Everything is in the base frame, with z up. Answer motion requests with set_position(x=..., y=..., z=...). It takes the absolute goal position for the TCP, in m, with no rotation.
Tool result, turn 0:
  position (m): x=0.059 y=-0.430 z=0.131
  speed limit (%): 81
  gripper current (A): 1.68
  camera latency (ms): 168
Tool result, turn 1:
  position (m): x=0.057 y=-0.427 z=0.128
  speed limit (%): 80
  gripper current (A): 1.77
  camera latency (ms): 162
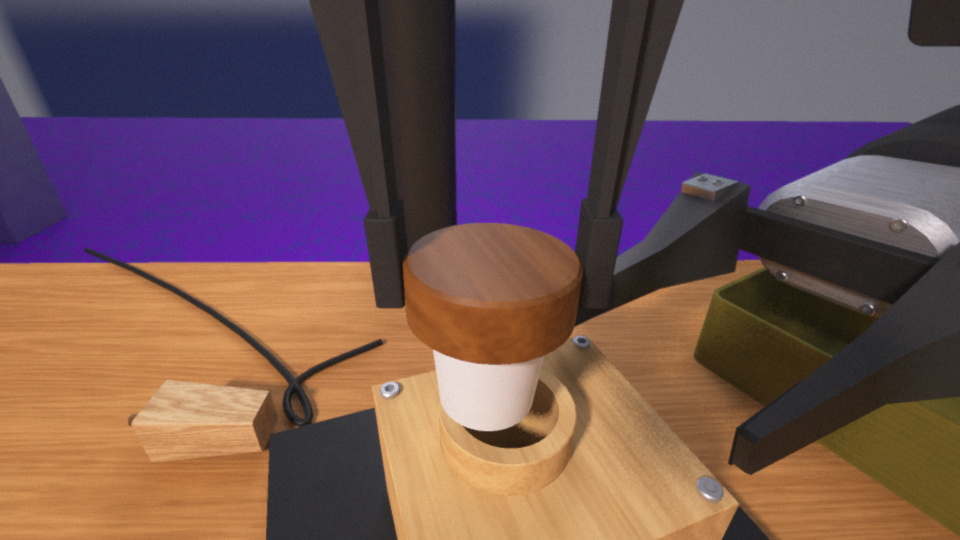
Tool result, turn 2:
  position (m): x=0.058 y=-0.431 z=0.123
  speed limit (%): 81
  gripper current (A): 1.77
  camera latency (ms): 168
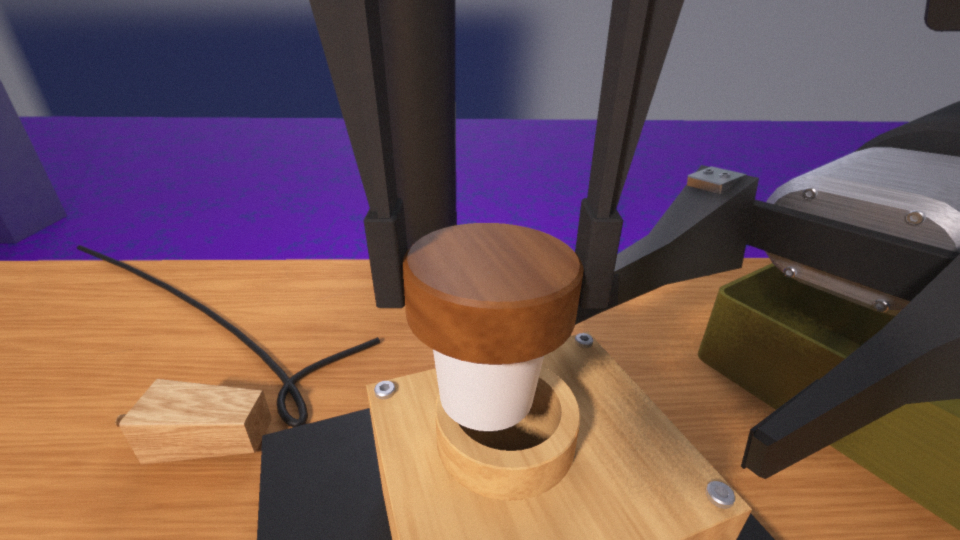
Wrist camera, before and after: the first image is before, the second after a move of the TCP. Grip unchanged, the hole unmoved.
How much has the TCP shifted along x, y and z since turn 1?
x=0.001 y=-0.004 z=-0.005
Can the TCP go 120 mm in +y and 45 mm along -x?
set_position(x=0.013, y=-0.311, z=0.123)
